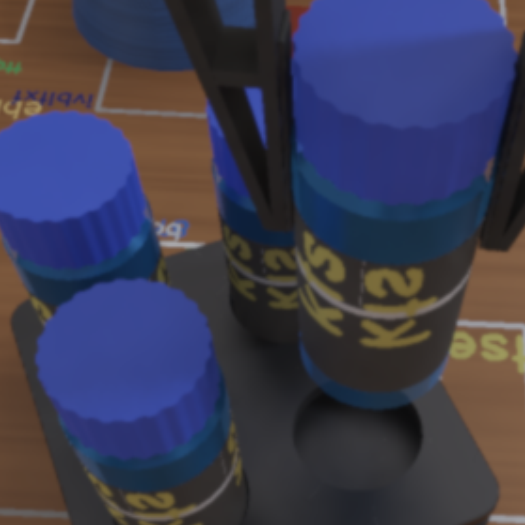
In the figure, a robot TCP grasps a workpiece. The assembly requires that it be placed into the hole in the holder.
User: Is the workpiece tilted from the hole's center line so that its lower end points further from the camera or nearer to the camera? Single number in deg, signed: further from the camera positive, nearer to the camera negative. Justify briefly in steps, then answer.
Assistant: Lower end at (374, 349)
50 mm back along its center line: (395, 146)
If it were straight, that would be at (394, 137)
The difference has a component of 8.2 px nearer to the camera
At about 5.31 px/mm, that's 8.2 / 5.31 = 1.5 mm
Its upper end leans asin(1.5 / 50) = 2° that way, so its lower end points further from the camera
So: 2
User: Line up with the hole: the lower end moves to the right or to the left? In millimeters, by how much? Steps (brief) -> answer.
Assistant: Lower end at (374, 349), hole at (357, 431)
Gap along the axis ≈ 31.8 mm
Pushed straight in, it lands at (366, 430)
Its miss has a component of 8.3 px to the right
Scale that way ≈ 4.49 px/mm
Offset = 8.3 / 4.49 = 1.8 mm
So: 1.8 mm left
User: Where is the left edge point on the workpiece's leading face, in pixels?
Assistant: (311, 343)
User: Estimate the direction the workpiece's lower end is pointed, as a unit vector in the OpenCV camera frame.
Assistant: [-0.03, 0.43, 0.90]
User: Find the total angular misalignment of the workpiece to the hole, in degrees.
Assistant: 2
